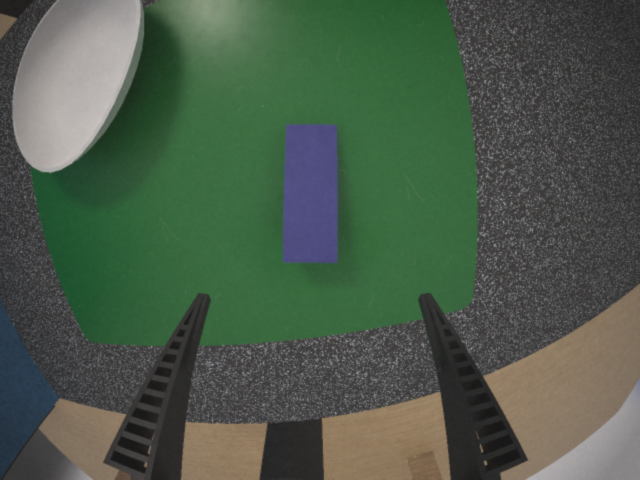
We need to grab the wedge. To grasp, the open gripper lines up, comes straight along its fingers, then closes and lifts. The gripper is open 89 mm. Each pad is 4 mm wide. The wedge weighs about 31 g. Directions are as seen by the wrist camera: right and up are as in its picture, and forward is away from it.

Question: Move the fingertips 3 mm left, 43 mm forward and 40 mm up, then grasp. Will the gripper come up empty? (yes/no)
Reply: no

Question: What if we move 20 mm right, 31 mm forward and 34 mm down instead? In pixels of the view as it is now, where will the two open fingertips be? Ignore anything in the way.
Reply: (271, 346) and (429, 340)
